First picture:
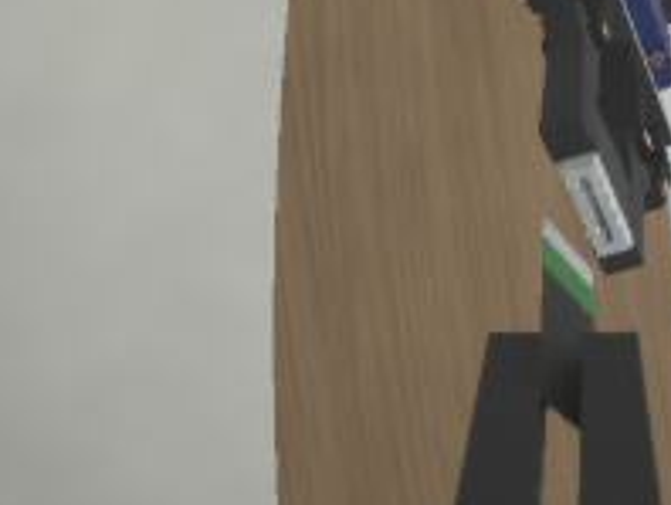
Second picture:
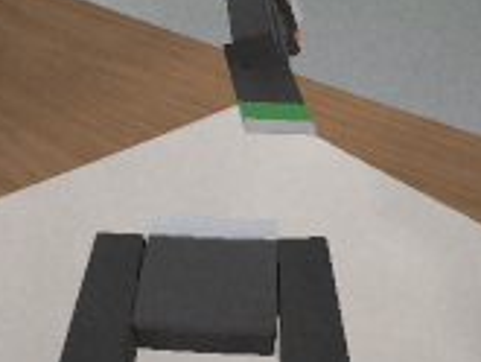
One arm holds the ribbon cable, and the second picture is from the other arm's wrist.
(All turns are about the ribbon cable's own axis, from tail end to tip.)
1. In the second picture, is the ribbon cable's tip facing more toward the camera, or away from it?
toward
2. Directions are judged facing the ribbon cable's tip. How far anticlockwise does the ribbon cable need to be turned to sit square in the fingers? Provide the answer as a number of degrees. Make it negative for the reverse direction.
29
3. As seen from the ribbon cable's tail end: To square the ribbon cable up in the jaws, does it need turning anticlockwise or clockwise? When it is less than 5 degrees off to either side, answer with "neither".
clockwise
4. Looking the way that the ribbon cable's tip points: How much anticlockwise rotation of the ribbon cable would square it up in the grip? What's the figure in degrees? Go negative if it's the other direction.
-29
